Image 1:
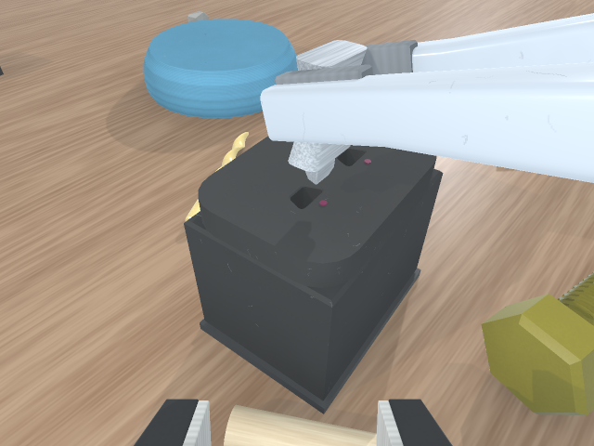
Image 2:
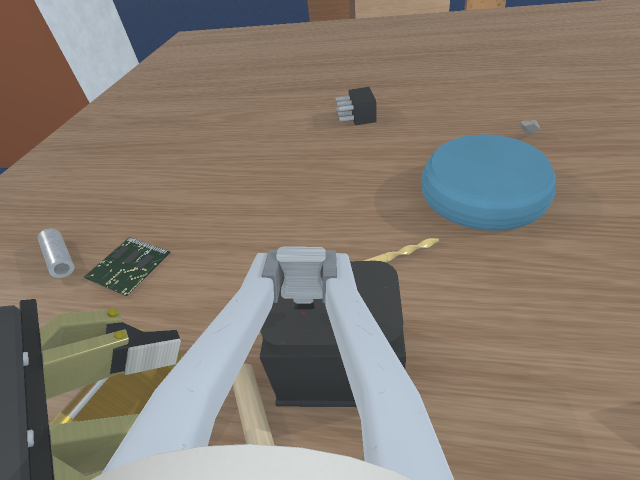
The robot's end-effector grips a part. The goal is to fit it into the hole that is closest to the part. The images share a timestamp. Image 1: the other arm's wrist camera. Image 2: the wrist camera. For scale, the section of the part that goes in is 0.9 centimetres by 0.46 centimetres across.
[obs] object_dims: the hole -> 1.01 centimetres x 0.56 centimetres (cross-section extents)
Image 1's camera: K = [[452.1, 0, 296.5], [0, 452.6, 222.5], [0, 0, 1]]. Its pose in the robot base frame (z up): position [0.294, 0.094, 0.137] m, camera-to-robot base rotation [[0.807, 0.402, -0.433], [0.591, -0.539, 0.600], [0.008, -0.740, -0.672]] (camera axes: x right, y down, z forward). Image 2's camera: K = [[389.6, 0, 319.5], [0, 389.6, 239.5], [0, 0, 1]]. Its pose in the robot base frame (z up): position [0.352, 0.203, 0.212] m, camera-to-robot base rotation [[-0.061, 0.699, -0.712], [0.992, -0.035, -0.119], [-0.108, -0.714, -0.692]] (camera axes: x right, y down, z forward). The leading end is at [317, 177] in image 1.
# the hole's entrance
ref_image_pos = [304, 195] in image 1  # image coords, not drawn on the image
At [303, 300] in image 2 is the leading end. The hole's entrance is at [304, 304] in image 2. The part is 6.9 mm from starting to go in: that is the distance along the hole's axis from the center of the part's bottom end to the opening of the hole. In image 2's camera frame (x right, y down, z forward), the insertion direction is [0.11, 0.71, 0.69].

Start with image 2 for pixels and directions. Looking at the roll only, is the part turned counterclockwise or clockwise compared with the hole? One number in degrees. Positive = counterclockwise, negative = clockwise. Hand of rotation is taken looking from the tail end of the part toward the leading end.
+2
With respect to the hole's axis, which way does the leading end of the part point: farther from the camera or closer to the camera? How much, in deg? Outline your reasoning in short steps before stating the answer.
If it were straight, the part would be seen about 38° from end-on
It's seen about 36° from end-on
Its tail end leans 38 - 36 = 2° closer to the camera, so its leading end points farther from the camera
So: farther, 2°
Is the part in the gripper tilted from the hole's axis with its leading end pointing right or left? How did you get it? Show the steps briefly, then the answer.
Leading end at [303, 300]
30 mm back along its center line: [301, 256]
If it were straight, that would be at [293, 256]
The difference has a component of 7.2 px right
At about 2.45 px/mm, that's 7.2 / 2.45 = 2.9 mm
Its tail end leans asin(2.9 / 30) = 6° that way, so its leading end points left
So: left
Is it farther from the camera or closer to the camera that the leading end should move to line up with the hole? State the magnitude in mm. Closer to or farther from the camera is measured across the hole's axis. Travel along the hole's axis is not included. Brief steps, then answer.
Image 2: leading end at [303, 300], hole at [304, 304]
Image 1: leading end at [317, 177], hole at [304, 195]
Let g be the gap along the axis, d the offset away from image 2's camera, and s the offset to the right in image 2
s ≈ 0.1 mm
In image 2 it looks 1.6 mm out along the axis: 0.61 g + 0.79 d = 1.6
In image 1 it looks 3.1 mm across the axis (right is positive): -0.94 d + 0.33 s = 3.1
Solving: g = 6.8 mm, d = -3.3 mm
So: farther, 3.3 mm
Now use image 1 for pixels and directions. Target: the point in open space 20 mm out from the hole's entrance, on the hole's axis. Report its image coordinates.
[306, 130]
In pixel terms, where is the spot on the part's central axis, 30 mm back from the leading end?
[332, 59]
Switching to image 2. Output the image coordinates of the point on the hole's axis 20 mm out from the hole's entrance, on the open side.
[298, 277]
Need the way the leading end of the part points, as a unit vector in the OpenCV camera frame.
[0.00, 0.71, 0.71]
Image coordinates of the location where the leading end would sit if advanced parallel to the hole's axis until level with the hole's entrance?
[305, 309]
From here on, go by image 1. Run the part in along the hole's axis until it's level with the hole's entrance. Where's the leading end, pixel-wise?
[316, 197]
